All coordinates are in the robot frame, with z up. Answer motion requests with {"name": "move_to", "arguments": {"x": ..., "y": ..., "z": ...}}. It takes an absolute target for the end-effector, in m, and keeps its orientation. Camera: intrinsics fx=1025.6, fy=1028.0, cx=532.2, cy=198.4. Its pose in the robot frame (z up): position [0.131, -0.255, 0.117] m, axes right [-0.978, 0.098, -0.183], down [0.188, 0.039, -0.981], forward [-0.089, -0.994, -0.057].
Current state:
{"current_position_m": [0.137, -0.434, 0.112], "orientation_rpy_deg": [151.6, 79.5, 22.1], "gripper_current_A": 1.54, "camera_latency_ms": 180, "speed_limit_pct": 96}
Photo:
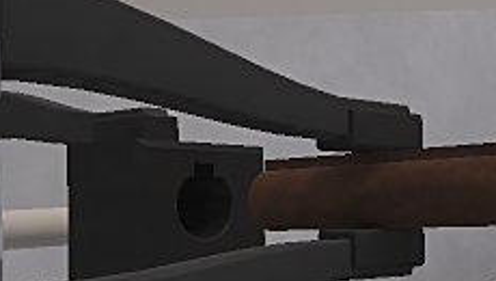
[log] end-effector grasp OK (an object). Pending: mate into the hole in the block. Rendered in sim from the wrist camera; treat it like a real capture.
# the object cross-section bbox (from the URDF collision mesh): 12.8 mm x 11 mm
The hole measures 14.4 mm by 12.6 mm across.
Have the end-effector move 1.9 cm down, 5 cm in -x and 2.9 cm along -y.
{"name": "move_to", "arguments": {"x": 0.087, "y": -0.463, "z": 0.093}}

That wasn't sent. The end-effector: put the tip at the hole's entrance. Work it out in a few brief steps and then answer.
Now at [0.137, -0.434, 0.112]
Move by [0.014, -0.011, 0.001]
x: 0.137 + 0.014 = 0.151
y: -0.434 - 0.011 = -0.445
z: 0.112 + 0.001 = 0.113
Answer: {"name": "move_to", "arguments": {"x": 0.151, "y": -0.445, "z": 0.113}}
